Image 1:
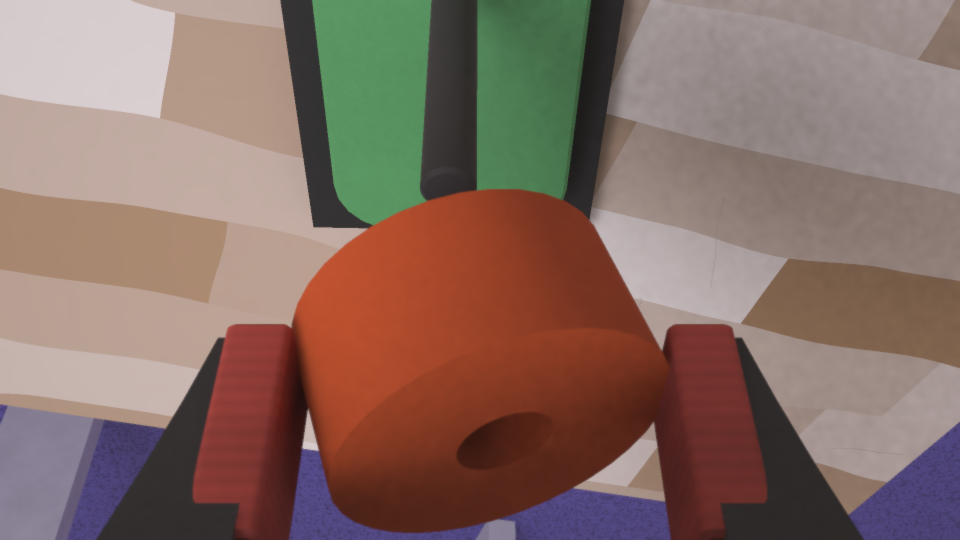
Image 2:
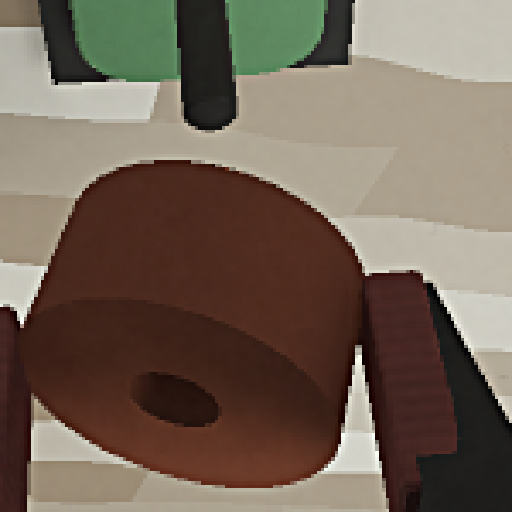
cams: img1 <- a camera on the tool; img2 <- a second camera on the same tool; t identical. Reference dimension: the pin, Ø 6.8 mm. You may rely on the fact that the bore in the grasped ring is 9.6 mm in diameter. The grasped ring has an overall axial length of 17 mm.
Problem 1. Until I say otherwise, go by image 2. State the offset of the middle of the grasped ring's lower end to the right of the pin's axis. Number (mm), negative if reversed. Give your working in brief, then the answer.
Leading end at (215, 260), pin at (210, 116)
Gap along the axis ≈ 19.1 mm
Pushed straight on, it lands at (204, 126)
Its miss has a component of 6.9 px to the left
Scale that way ≈ 8.18 px/mm
Offset = 6.9 / 8.18 = 0.8 mm
So: -0.8
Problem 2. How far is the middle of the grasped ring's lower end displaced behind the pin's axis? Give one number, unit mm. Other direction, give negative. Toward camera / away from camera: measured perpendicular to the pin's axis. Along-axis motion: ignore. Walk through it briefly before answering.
Image 2: leading end at (215, 260), pin at (210, 116)
Image 1: leading end at (451, 304), pin at (448, 191)
Let g be the gap along the axis, d the offset away from image 2's camera, and s the offset to the right in image 2
s ≈ -0.8 mm
In image 2 it looks 15.8 mm out along the axis: 0.77 g + 0.64 d = 15.8
In image 1 it looks 11.7 mm out along the axis: 0.68 g - 0.73 d + 0.03 s = 11.7
Solving: g = 19.1 mm, d = 1.7 mm
So: 1.7
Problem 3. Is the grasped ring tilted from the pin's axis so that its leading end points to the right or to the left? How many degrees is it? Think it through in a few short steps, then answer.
Leading end at (215, 260)
10 mm back along its center line: (191, 340)
If it were straight, that would be at (222, 344)
The difference has a component of 30.2 px to the left
At about 9.63 px/mm, that's 30.2 / 9.63 = 3.1 mm
Its back end leans asin(3.1 / 10) = 18° that way, so its leading end points to the right
So: 18° right
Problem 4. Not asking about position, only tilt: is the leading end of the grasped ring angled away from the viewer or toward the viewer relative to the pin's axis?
away
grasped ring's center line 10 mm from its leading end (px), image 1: (482, 382)
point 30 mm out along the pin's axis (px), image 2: (230, 343)
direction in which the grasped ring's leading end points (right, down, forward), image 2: [0.25, -0.63, 0.73]
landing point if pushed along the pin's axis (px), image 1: (455, 179)
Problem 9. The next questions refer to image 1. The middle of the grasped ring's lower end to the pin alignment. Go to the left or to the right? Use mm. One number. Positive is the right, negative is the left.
-0.8
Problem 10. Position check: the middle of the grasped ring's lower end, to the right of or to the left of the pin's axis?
right
